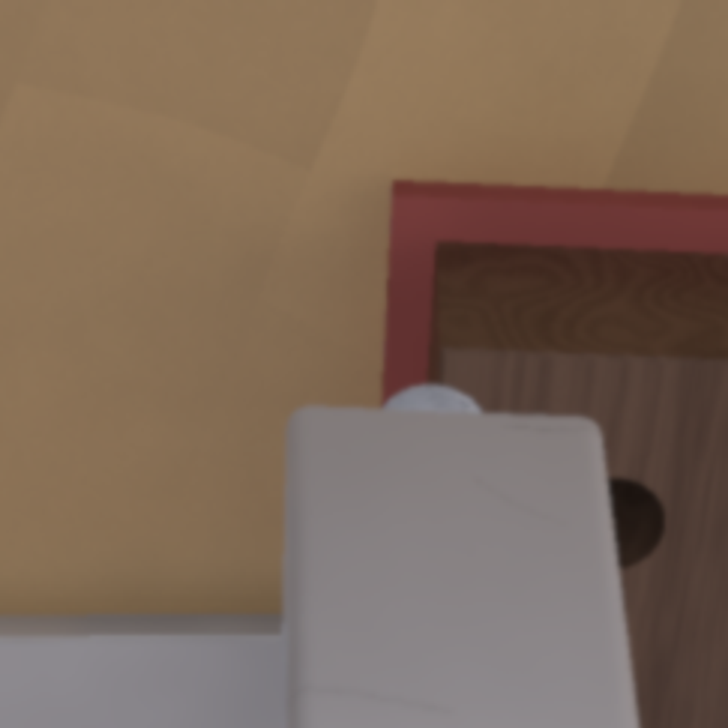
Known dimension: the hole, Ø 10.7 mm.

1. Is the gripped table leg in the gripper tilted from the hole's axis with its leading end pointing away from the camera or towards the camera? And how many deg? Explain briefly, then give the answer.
If it were straight, the gripped table leg would be seen about 30° from end-on
It's seen about 22° from end-on
Its rear end leans 30 - 22 = 8° towards the camera, so its leading end points away from the camera
So: away, 8 degrees
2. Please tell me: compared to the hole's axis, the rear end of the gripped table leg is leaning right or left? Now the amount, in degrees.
right, 1 degree
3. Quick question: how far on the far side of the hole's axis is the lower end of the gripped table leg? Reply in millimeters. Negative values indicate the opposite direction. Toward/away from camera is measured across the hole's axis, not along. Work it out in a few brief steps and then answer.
Leading end at [429, 438], hole at [610, 524]
Gap along the axis ≈ 23.2 mm
Pushed straight in, it lands at [425, 310]
Its miss has a component of 233.3 px towards the camera
Scale that way ≈ 9.27 px/mm
Offset = 233.3 / 9.27 = 25.2 mm
So: -25.2
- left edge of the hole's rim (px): [556, 530]
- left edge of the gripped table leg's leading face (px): [372, 445]
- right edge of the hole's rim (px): [665, 519]
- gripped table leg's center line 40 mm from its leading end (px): [444, 670]
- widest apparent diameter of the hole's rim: 110 px
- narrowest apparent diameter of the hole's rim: 92 px
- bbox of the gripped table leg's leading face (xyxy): [371, 384, 487, 492]
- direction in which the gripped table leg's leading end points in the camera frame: [-0.02, -0.50, 0.87]
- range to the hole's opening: 20.8 cm
